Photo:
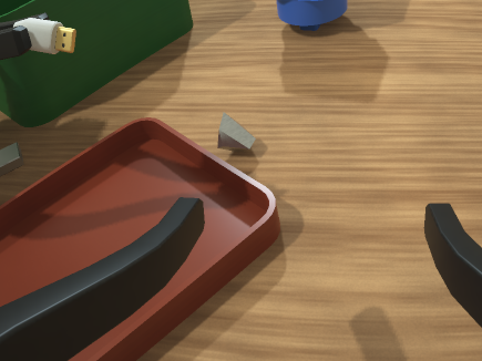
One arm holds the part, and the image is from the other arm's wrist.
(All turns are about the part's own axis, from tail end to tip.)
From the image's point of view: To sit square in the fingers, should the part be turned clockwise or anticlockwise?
anticlockwise
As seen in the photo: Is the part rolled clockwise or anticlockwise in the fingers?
clockwise
